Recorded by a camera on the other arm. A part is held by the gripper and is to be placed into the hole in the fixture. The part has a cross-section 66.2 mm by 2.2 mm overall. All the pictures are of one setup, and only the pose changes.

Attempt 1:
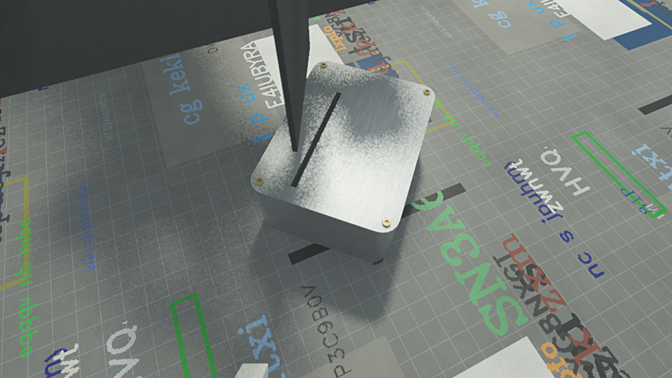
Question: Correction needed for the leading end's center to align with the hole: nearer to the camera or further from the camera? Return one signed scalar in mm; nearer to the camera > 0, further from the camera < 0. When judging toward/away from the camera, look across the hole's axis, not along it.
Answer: 3.2
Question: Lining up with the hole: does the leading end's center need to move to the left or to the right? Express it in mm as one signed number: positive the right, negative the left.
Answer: 6.4
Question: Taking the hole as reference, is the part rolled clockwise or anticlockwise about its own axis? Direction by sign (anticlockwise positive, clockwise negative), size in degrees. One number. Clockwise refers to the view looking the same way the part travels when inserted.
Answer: 17

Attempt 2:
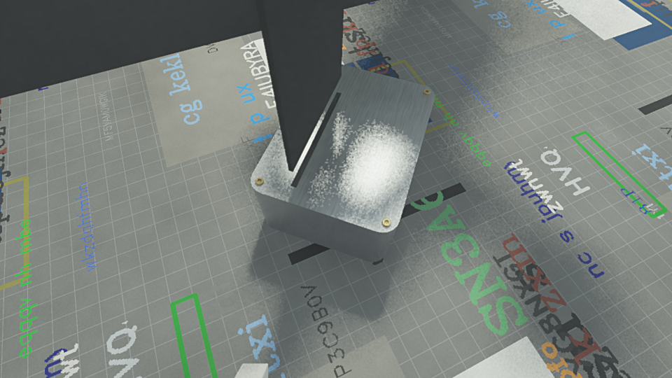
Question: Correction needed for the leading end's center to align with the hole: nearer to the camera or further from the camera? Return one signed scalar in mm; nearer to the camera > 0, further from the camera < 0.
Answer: 0.0
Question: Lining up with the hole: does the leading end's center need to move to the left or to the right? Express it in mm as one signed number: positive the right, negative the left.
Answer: 0.0
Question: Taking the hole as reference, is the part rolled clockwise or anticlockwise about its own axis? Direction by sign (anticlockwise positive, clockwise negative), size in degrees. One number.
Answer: 0

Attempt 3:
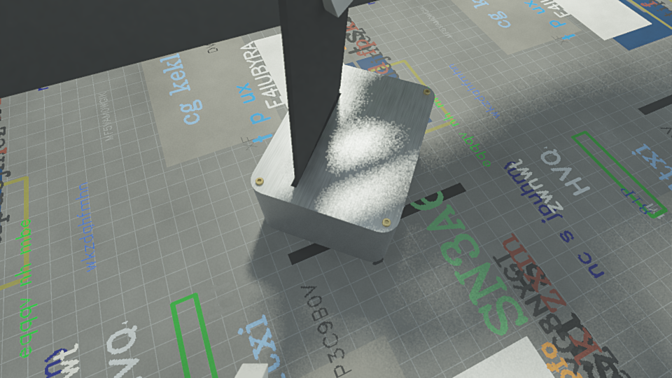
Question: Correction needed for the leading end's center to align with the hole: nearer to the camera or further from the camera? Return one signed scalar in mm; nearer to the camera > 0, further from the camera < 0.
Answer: 2.9
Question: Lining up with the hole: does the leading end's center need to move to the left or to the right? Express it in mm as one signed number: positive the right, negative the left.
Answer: -0.8
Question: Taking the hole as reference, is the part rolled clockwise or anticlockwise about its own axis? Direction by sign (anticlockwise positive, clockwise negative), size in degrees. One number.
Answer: 1
